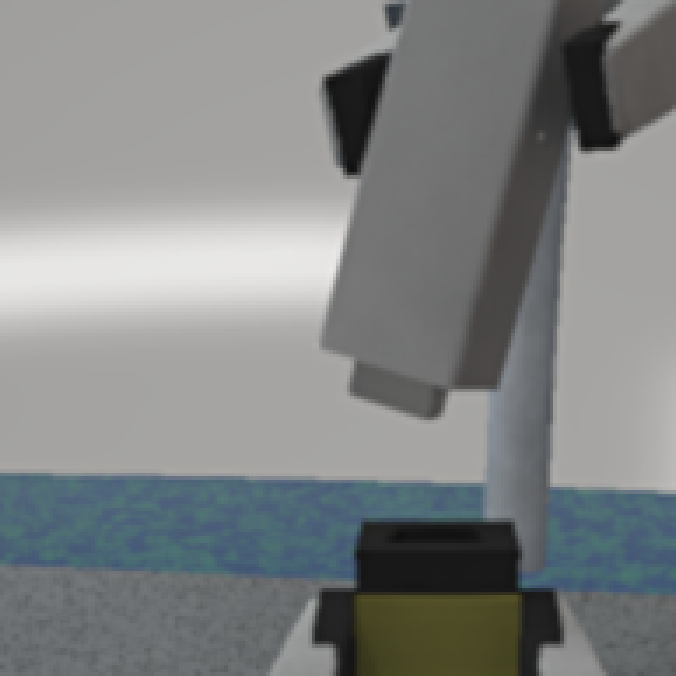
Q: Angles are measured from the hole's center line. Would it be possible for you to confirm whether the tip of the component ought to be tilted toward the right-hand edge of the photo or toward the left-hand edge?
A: It ought to be tilted toward the right-hand edge.

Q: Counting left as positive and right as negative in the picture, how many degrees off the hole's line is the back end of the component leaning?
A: -15°

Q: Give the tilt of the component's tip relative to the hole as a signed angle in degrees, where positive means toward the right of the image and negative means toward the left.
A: -15°

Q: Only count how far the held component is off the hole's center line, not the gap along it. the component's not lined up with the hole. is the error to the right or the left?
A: to the left

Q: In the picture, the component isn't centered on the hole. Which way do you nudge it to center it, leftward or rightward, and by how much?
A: Rightward, 6 mm
